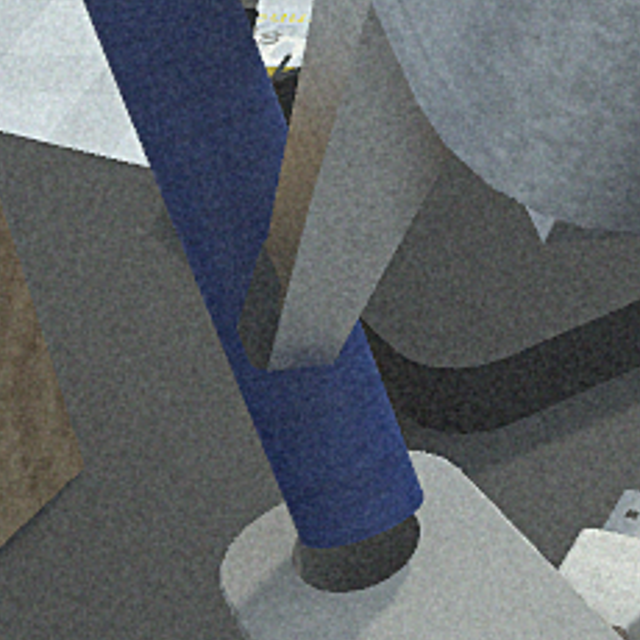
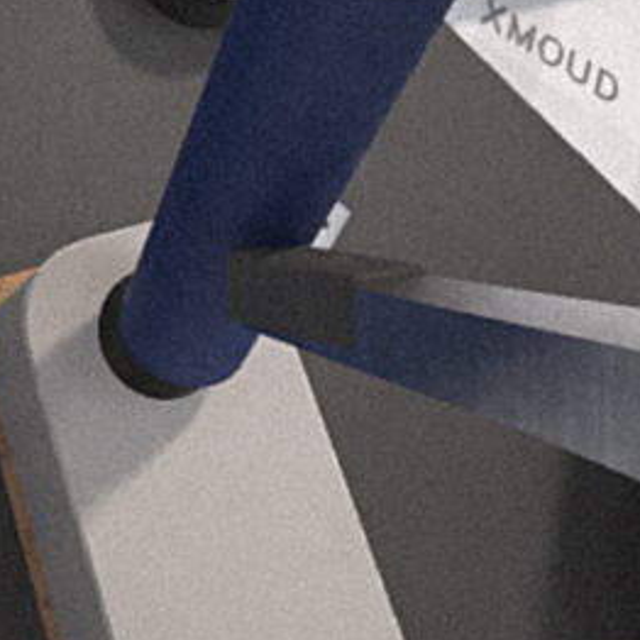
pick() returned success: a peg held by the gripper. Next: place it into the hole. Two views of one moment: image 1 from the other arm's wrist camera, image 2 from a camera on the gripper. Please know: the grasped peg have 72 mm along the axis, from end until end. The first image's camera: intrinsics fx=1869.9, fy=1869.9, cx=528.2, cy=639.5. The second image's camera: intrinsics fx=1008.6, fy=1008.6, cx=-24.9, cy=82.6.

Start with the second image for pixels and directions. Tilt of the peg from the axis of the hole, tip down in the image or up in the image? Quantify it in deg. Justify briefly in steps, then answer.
Tip at (184, 327)
50 mm back along its center line: (316, 48)
If it were straight, that would be at (377, 256)
The difference has a component of 223.3 px up in the image
At about 11.5 px/mm, that's 223.3 / 11.5 = 19.4 mm
Its tail end leans asin(19.4 / 50) = 23° that way, so its tip points down in the image
Final answer: down, 23°
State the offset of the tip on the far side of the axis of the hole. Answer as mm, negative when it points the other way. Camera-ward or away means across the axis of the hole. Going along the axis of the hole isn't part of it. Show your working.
The second image: tip at (184, 327), hole at (161, 332)
The first image: tip at (362, 517), hole at (355, 543)
Let g be the gap along the axis, d the offset away from the second image's camera, and s the offset downward in the second image
s ≈ 0.4 mm
In the second image it looks 3.0 mm out along the axis: 0.32 g + 0.95 d = 3.0
In the first image it looks 2.8 mm out along the axis: 0.74 g + 0.2 d - 0.65 s = 2.8
Solving: g = 3.6 mm, d = 1.9 mm
Final answer: 1.9
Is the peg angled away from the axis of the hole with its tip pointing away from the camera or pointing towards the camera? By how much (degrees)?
towards, 8°
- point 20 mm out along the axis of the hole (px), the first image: (311, 430)
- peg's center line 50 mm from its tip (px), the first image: (215, 138)
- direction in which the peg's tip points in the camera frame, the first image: [0.31, 0.87, 0.39]
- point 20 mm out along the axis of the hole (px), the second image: (213, 312)
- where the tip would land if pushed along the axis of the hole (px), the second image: (175, 330)
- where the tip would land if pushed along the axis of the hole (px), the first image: (369, 536)
